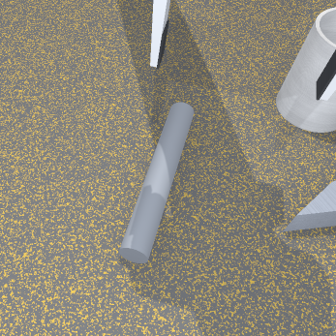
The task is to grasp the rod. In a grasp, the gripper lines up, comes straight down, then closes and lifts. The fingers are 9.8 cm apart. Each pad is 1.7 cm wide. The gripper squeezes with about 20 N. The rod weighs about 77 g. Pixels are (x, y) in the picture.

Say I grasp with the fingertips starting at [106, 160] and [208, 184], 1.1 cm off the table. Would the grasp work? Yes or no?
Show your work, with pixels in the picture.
Way in: clear.
The fingers overlap it by 1.4 cm from their tips.
Width at the pads: 2.4 cm
Once gripped, the pads press on it head-on.
Weight: about 77 g
Center of mass: [160, 174], 0.4 cm horizontally from the middle of where it's gripped
The pads can hold that.
Answer: Yes
